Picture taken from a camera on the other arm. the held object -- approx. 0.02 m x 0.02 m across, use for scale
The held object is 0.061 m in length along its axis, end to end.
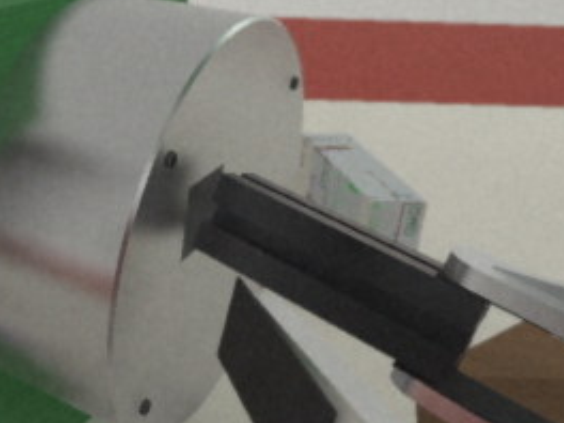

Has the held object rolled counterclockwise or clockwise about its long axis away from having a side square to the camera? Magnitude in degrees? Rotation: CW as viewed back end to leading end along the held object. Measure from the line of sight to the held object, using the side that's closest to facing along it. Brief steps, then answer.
Across its leading end, its midline runs from x=207, y=243 to x=238, y=172
Square to the camera, that would run from x=204, y=243 to x=240, y=173
So it's rolled about 13° counterclockwise
Answer: counterclockwise, 13°
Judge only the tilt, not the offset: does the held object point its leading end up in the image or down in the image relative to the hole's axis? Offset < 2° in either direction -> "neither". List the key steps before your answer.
Leading end at x=222, y=208
50 mm back along its center line: x=419, y=309
If it were straight, that would be at x=434, y=273
The difference has a component of 38.6 px down in the image
At about 4.53 px/mm, that's 38.6 / 4.53 = 8.5 mm
Its back end leans asin(8.5 / 50) = 10° that way, so its leading end points up in the image
Answer: up
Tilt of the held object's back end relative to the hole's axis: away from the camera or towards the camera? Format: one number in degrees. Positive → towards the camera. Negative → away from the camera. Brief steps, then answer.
If it were straight, the held object would be seen about 71° from end-on
It's seen about 71° from end-on
Its back end leans 71 - 71 = 0°
Answer: 0
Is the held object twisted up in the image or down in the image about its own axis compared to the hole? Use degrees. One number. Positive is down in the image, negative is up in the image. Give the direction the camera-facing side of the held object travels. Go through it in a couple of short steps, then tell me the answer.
Across its leading end, its midline runs from x=207, y=243 to x=238, y=172
Matched to the hole, that would run from x=212, y=241 to x=232, y=174
So it's rolled about 17° up in the image
Answer: -17
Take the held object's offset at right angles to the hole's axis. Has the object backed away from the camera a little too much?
No
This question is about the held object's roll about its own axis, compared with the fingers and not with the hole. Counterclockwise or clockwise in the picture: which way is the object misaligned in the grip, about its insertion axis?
clockwise
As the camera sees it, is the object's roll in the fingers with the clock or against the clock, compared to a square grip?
with the clock
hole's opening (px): x=202, y=212
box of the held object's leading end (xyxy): [191, 172, 252, 246]
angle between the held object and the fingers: 1°
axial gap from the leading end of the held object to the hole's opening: 6.2 mm
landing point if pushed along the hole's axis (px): x=200, y=201
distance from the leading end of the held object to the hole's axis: 4.4 mm
